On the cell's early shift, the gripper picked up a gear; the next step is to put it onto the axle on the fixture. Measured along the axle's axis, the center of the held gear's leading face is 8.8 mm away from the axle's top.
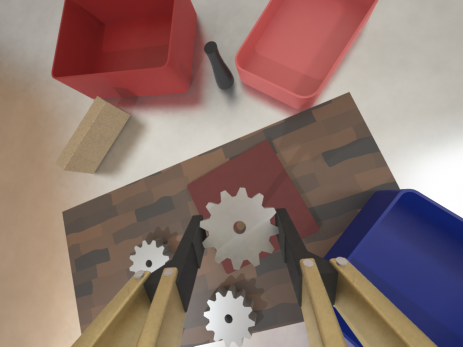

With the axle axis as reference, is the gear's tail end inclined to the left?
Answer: no

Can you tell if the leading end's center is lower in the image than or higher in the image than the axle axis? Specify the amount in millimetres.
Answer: higher, 1.6 mm

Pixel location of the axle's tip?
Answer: (241, 225)

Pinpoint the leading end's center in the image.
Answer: (239, 224)

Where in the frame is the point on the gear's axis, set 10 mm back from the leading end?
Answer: (239, 226)

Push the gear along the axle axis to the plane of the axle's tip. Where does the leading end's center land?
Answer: (241, 223)
